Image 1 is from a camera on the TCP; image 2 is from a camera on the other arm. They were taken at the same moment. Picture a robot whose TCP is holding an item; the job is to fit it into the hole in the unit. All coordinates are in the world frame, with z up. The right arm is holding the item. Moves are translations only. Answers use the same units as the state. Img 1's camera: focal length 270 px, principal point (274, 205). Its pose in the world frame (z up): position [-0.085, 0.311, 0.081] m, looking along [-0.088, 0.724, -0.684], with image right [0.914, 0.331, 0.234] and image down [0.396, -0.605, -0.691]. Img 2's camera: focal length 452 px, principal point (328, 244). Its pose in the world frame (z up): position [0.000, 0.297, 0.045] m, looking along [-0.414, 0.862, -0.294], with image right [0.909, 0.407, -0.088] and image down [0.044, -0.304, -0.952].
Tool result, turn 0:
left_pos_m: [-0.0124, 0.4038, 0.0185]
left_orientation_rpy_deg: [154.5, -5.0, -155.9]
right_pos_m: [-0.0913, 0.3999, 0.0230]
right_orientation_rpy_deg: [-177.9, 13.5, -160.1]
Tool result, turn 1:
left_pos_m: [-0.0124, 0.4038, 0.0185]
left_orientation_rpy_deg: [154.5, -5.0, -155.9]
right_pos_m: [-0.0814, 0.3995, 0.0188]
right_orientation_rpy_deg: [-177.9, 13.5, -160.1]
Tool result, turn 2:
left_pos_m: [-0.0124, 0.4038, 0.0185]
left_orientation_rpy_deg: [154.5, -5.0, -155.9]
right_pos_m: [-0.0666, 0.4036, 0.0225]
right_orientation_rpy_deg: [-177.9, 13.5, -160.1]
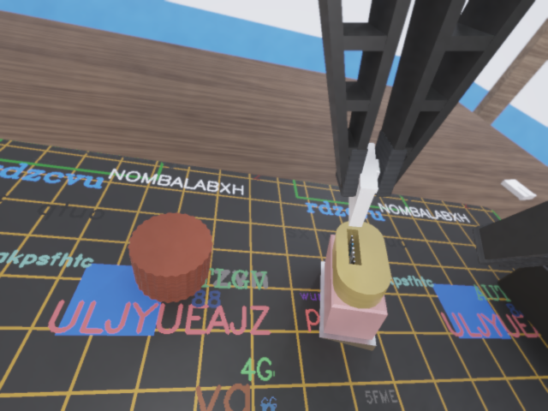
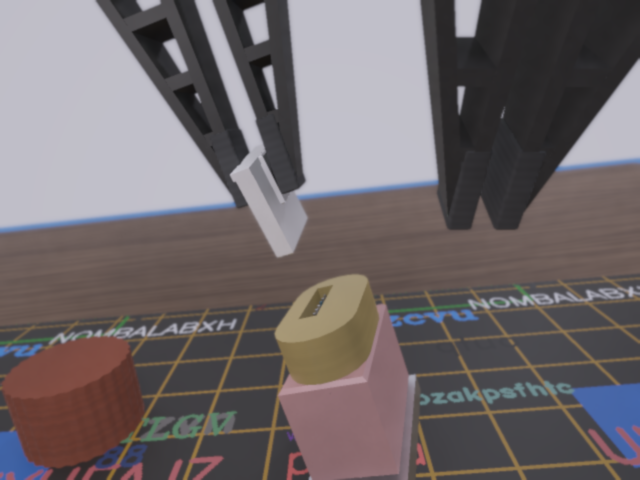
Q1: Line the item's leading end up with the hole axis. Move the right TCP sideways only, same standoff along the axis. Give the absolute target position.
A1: [-0.0627, 0.3977, 0.0232]

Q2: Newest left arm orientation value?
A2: [154.5, -5.0, -155.9]
